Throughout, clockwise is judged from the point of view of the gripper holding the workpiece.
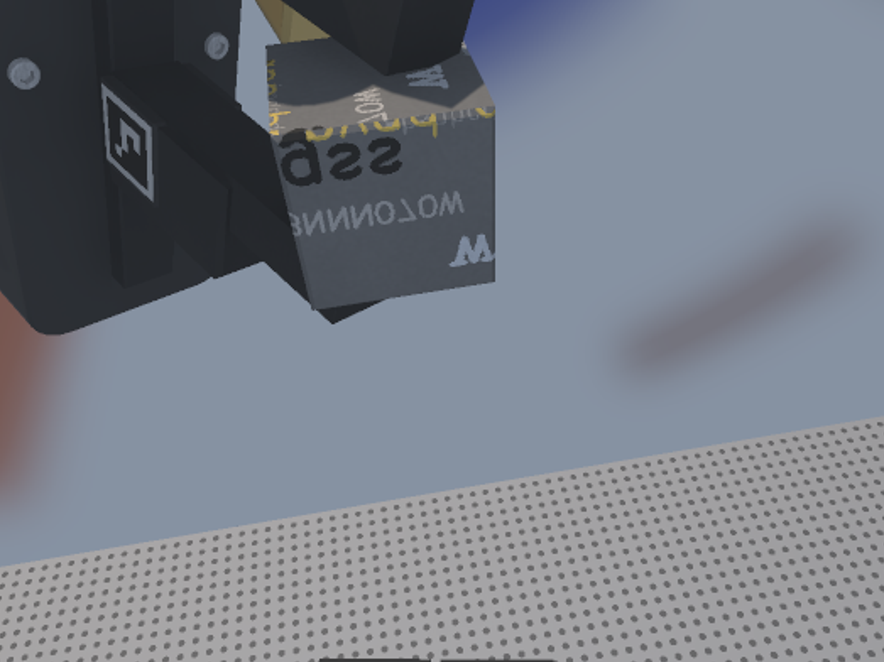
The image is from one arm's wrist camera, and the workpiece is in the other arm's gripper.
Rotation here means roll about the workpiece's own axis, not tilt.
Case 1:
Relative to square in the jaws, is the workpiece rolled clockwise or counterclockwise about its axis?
clockwise
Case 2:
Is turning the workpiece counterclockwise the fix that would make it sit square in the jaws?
yes
